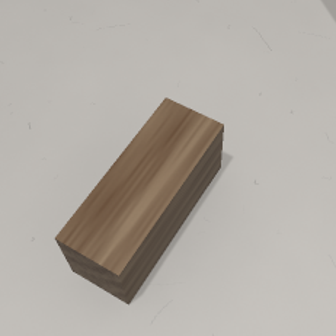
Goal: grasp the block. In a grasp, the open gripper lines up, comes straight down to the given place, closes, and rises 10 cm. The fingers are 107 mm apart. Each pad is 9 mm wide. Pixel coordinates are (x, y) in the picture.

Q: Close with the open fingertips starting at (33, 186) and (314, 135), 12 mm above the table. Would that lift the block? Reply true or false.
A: true
